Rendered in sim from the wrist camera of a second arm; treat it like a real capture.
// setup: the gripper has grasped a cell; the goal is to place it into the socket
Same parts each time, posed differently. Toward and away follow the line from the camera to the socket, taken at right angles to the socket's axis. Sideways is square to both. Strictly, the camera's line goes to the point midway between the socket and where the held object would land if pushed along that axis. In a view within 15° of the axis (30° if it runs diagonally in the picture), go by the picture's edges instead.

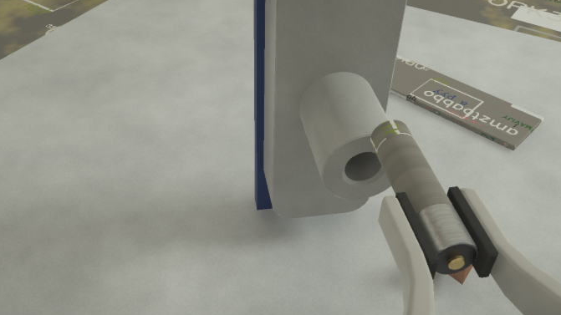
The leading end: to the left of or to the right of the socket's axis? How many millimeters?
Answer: 10.1 mm right
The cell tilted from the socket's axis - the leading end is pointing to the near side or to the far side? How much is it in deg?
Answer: 0°
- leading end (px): (388, 134)
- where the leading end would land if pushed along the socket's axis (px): (386, 130)
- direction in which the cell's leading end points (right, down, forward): [-0.15, -0.65, 0.75]

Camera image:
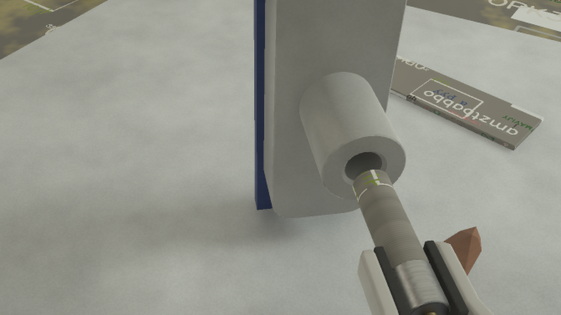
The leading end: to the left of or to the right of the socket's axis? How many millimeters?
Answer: 0.0 mm
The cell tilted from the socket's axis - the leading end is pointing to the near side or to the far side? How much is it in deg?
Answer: 0°
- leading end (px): (370, 182)
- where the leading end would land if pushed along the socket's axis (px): (364, 169)
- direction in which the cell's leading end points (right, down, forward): [-0.15, -0.66, 0.74]

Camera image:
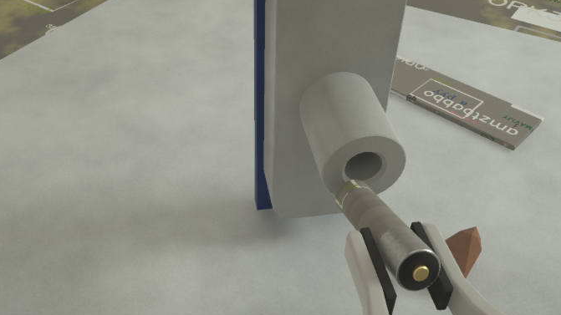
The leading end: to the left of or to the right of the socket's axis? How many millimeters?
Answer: 6.1 mm left
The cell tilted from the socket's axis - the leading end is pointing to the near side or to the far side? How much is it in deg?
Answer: 19° to the far side
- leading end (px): (352, 195)
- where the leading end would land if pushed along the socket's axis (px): (349, 189)
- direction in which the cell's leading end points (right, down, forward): [-0.19, -0.33, 0.92]

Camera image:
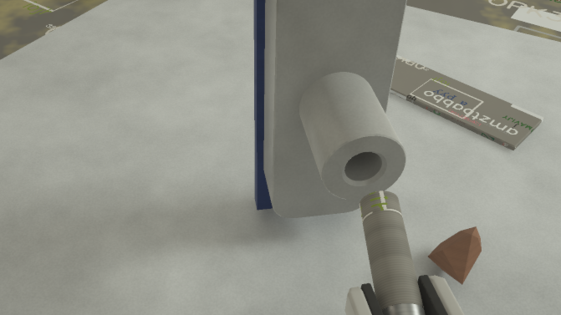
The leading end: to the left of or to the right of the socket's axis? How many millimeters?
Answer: 0.0 mm
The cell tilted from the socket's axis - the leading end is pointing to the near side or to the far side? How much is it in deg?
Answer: 6° to the near side
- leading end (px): (378, 201)
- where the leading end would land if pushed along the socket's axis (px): (364, 169)
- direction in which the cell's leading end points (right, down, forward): [-0.04, -0.78, 0.63]
